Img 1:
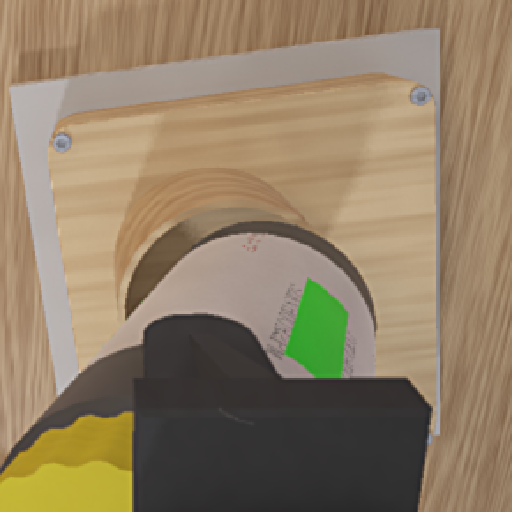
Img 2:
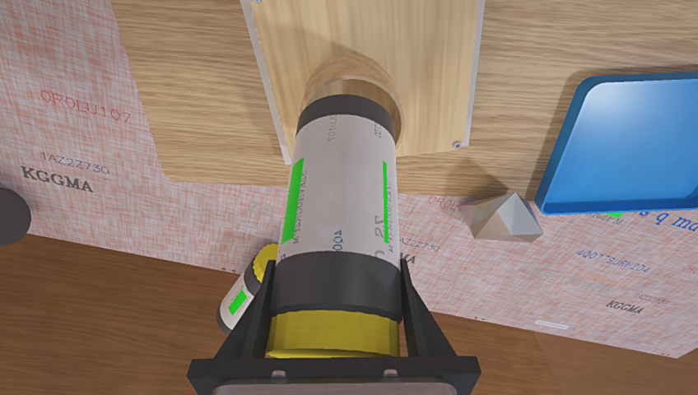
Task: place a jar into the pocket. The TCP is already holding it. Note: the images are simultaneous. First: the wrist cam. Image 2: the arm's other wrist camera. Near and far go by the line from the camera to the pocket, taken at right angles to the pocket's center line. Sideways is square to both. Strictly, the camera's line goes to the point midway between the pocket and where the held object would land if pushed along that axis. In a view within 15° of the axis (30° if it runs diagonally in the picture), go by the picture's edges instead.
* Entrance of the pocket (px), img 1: [231, 309]
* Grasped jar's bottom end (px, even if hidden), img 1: [266, 317]
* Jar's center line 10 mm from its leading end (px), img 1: [261, 331]
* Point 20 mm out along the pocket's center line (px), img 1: [245, 341]
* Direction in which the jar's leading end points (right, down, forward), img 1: [0.37, -0.22, 0.90]
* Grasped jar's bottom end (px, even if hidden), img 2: [346, 128]
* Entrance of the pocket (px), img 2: [351, 128]
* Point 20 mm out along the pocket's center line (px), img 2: [352, 145]
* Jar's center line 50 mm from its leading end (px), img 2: [341, 206]
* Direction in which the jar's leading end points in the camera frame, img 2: [0.04, -0.86, 0.51]
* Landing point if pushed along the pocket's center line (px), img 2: [345, 118]
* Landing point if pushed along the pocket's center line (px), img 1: [256, 298]
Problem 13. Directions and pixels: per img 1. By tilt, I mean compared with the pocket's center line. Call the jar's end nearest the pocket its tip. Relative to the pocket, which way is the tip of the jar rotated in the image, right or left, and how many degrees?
Right, 17 degrees
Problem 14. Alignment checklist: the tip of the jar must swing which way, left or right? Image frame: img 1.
left
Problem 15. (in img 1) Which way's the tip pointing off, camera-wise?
Away from the camera.
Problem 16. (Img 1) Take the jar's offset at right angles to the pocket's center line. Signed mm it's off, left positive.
-7.6 mm
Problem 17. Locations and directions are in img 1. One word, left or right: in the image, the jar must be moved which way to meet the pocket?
left
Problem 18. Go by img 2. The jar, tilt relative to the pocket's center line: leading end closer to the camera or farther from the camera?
Closer
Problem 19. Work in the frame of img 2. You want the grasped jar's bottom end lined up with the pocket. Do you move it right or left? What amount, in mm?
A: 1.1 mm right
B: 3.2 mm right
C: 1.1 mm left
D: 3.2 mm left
B
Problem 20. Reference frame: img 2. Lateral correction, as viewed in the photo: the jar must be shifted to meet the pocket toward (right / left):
Right
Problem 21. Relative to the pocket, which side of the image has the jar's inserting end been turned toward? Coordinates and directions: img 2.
Right
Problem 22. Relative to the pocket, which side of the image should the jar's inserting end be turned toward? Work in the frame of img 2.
Left
